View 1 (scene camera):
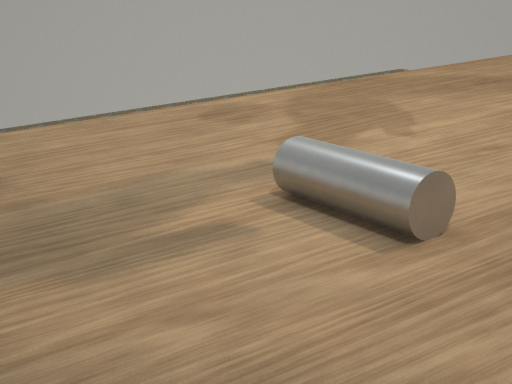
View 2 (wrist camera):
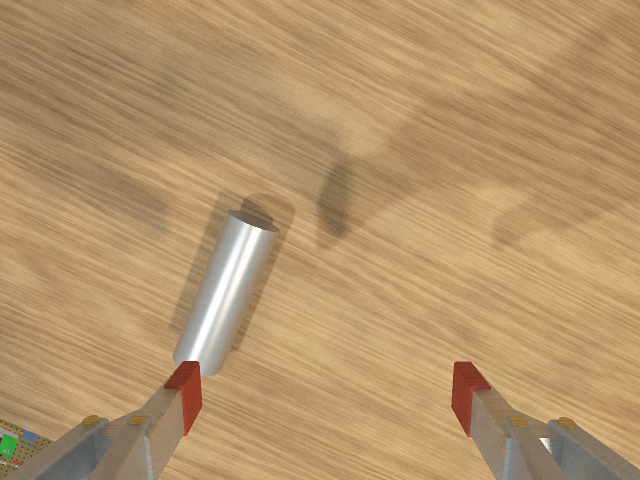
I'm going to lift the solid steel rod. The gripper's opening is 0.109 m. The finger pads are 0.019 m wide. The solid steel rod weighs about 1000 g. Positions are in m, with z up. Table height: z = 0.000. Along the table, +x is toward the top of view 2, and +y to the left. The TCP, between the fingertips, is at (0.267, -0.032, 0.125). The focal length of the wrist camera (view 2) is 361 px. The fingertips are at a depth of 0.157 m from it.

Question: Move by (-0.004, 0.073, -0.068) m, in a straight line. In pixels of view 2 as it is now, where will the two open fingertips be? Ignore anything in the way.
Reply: (122, 327) and (296, 327)

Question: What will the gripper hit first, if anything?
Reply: Nothing
